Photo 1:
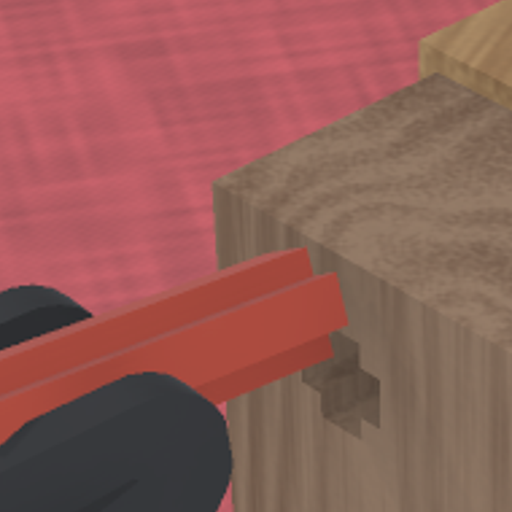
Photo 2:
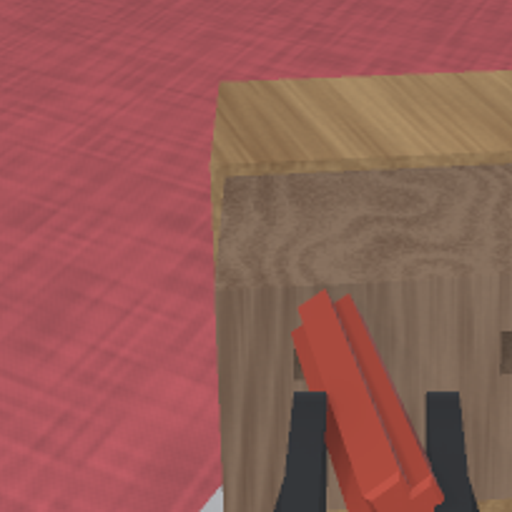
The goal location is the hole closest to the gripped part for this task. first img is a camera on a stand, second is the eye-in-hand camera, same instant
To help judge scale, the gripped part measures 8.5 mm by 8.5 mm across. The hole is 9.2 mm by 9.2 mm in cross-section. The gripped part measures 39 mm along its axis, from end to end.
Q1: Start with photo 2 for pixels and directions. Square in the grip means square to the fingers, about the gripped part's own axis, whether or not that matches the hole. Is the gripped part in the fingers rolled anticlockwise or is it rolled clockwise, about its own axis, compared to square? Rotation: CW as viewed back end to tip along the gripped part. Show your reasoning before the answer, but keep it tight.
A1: Across its tip, its midline runs from (301, 341) to (352, 306)
Square in the fingers, that would run from (297, 327) to (356, 320)
So it's rolled about 29° anticlockwise
Answer: anticlockwise
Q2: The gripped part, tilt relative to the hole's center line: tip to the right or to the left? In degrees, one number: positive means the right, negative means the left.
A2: -9
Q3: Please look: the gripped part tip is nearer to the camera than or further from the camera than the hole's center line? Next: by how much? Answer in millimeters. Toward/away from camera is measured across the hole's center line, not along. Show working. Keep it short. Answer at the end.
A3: Photo 2: tip at (326, 324), hole at (329, 363)
Photo 1: tip at (304, 303), hole at (340, 380)
Let g be the gap along the axis, d the offset away from photo 2's camera, and s the offset to the right in photo 2
s ≈ -0.1 mm
In photo 2 it looks -4.3 mm out along the axis: 0.66 g + 0.75 d = -4.3
In photo 1 it looks -6.4 mm across the axis (down is positive): 0.75 d + 0.66 s = -6.4
Solving: g = 3.1 mm, d = -8.4 mm
Answer: 8.4 mm nearer
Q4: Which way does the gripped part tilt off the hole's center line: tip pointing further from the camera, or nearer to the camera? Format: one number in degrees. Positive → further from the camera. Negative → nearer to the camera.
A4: 13
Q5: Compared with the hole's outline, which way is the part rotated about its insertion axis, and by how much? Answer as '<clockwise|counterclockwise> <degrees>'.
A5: counterclockwise 27
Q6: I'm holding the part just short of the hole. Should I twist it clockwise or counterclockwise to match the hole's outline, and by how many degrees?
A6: Clockwise, 27 degrees.
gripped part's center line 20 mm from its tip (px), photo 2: (360, 411)
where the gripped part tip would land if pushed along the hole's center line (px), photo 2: (326, 306)
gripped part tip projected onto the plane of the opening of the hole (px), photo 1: (334, 287)
